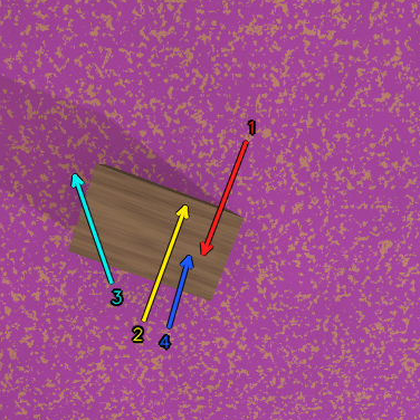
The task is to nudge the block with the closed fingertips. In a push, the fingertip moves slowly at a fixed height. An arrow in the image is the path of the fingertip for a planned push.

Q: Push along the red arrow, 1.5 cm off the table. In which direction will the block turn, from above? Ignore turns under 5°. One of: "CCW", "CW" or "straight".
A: CW
